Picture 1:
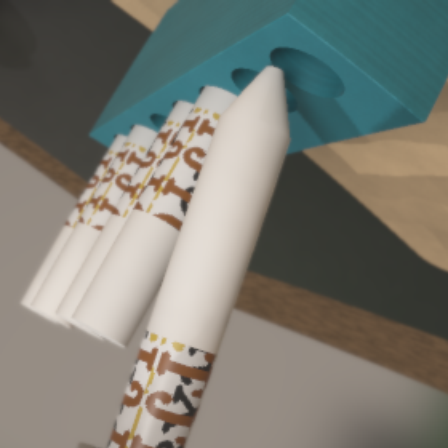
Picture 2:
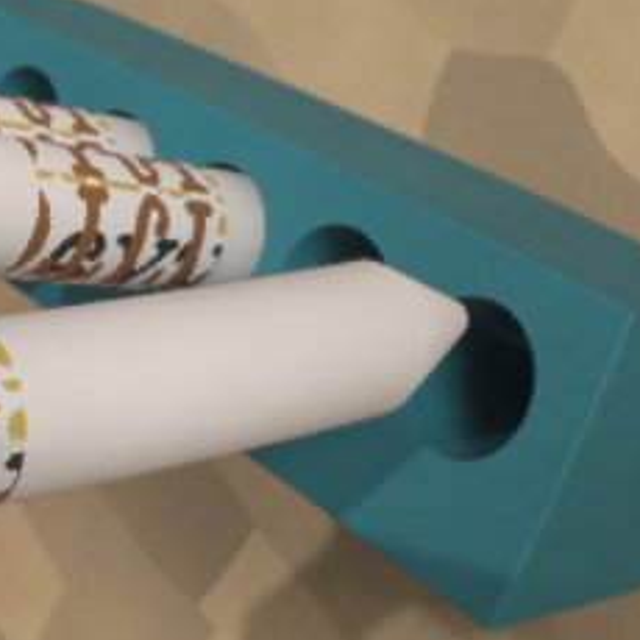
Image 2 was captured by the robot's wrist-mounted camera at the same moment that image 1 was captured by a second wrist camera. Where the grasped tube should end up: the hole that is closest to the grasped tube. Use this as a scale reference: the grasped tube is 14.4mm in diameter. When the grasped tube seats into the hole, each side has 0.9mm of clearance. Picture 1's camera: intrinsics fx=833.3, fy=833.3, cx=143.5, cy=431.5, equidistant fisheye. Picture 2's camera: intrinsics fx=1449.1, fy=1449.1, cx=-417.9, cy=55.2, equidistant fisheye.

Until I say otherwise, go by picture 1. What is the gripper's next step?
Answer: Tilt the grasped tube's back end 11° to the left and 6° toward the viewer, pivoting on its leading end. Shift the grasped tube 6 mm to the right and 1 mm toward the viewer. Then push it straight in.

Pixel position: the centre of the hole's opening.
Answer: (306, 73)

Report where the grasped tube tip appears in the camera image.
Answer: (274, 70)

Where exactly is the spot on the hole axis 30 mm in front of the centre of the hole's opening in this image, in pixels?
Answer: (235, 199)

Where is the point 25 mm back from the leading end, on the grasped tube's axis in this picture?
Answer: (235, 186)

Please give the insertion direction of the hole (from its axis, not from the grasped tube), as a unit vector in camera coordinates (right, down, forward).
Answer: [0.49, -0.87, -0.03]

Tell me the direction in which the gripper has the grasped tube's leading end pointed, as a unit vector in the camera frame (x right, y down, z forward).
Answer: [0.32, -0.94, -0.15]

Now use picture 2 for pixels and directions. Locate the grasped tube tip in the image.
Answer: (453, 318)

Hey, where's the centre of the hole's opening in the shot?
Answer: (466, 378)

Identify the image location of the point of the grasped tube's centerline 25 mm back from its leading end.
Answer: (276, 358)

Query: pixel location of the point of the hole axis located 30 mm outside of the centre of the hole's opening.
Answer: (285, 377)

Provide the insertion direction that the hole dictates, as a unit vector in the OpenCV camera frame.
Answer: [0.91, 0.15, 0.38]

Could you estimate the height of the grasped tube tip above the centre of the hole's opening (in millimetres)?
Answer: 2

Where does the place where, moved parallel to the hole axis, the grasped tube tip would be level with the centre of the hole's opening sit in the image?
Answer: (465, 319)

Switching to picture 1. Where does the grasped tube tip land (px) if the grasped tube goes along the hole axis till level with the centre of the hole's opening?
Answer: (280, 60)
